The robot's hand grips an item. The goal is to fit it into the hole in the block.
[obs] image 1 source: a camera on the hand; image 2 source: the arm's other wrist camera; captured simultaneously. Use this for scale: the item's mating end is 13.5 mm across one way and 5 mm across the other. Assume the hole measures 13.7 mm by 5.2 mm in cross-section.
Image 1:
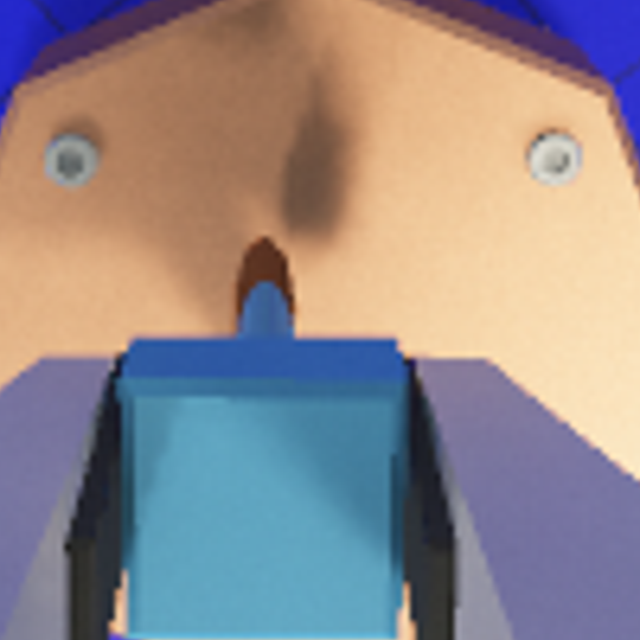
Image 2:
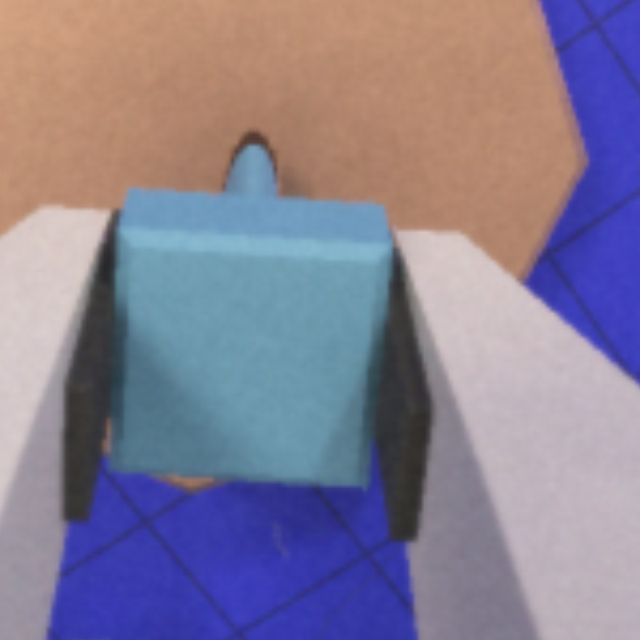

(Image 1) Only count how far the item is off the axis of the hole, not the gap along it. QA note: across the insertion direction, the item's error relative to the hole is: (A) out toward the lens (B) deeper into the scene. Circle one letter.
B
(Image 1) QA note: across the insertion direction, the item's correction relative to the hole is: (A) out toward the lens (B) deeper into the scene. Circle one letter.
A
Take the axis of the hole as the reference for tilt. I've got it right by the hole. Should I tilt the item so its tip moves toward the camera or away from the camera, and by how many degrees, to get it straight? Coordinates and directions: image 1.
Tip toward the camera, 3.2°
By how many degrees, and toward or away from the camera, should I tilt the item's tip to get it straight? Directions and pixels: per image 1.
3.2 degrees, toward the camera.
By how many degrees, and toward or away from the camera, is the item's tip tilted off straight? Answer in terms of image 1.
3.2 degrees, away from the camera.
